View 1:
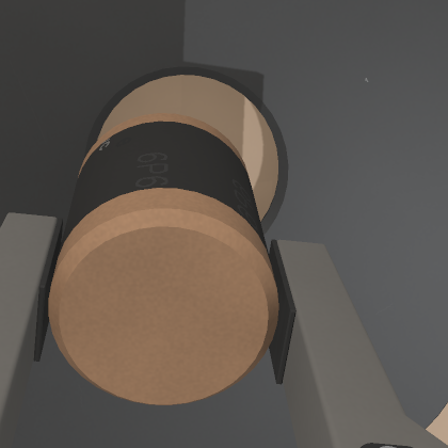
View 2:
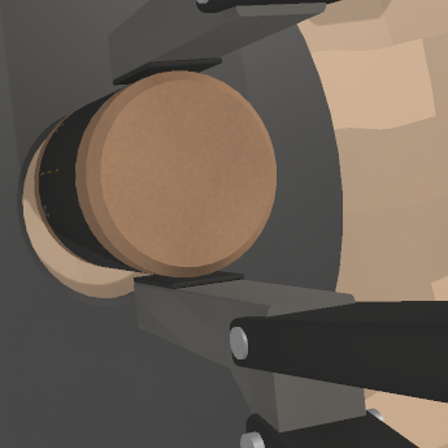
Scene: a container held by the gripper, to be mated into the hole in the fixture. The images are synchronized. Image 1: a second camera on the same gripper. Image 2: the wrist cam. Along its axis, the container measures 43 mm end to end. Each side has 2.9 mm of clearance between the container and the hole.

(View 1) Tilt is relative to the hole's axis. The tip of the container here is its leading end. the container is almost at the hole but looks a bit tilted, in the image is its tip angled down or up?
its tip is angled up.
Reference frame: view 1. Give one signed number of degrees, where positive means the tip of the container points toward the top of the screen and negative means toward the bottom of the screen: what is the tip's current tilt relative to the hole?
15
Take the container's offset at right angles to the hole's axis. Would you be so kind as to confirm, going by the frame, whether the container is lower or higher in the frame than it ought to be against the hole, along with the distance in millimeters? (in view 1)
Lower, 2.7 mm
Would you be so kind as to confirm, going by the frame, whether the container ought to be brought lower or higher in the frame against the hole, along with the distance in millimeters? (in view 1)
Higher, 2.7 mm
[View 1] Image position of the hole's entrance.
[185, 168]
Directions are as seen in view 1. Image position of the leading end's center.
[163, 189]
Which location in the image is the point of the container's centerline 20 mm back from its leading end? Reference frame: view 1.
[163, 239]
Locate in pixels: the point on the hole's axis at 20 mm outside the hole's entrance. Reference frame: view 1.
[182, 189]
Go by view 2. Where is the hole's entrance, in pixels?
[106, 206]
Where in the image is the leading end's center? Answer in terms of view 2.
[112, 184]
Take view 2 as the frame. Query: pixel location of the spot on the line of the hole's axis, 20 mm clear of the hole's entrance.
[154, 194]
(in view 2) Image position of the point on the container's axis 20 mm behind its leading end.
[143, 180]
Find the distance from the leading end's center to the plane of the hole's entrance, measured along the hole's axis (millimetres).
8.8
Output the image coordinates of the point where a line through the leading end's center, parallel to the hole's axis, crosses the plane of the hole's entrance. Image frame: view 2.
[92, 190]
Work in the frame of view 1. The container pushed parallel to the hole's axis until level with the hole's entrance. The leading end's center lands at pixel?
[165, 180]
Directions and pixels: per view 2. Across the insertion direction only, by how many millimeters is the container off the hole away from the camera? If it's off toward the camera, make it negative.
-2.6 mm
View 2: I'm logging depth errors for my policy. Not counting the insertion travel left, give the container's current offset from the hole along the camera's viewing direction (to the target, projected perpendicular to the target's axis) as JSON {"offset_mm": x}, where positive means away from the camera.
{"offset_mm": -2.6}
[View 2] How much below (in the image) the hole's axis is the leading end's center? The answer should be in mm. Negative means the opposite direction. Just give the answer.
-4.6
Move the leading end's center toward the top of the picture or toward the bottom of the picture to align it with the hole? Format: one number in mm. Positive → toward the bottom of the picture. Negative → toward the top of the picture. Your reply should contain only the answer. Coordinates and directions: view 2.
4.6
